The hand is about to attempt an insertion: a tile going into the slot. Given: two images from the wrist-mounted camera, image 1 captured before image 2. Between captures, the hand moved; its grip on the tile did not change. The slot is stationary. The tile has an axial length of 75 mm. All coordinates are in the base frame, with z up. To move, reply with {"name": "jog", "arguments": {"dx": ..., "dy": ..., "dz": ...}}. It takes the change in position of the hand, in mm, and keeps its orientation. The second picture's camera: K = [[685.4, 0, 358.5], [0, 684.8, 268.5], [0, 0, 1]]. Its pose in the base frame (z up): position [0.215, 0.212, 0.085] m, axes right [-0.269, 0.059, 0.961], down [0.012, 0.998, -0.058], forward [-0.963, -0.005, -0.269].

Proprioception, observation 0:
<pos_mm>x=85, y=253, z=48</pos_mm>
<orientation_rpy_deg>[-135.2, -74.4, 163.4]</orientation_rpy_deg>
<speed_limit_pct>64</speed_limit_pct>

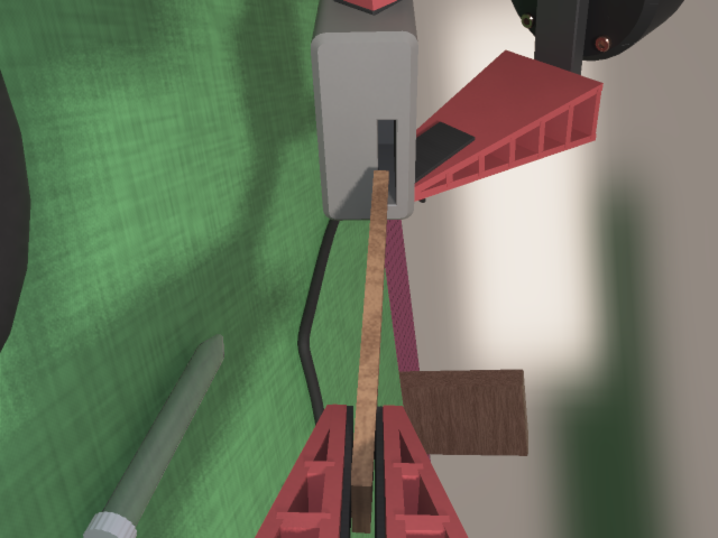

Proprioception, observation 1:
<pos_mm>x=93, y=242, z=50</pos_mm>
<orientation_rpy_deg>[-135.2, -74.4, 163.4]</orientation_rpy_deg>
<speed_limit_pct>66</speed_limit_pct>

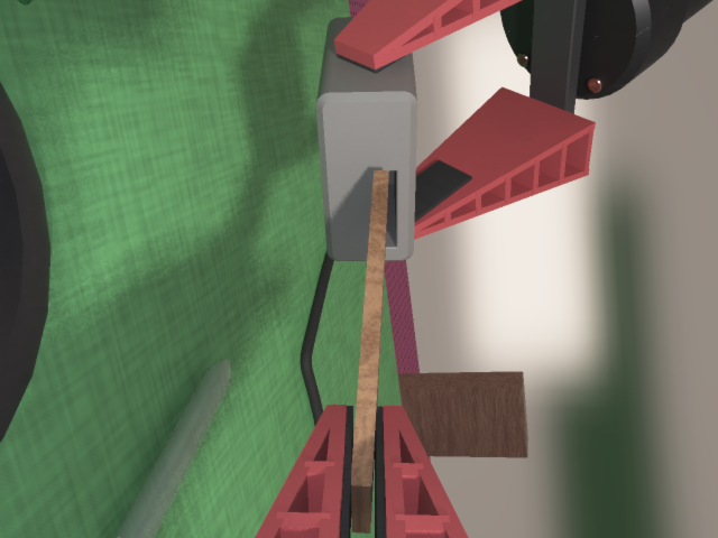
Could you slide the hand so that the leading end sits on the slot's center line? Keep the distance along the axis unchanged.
{"name": "jog", "arguments": {"dx": -3, "dy": 3, "dz": 1}}

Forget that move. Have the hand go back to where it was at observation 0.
{"name": "jog", "arguments": {"dx": -8, "dy": 11, "dz": -2}}
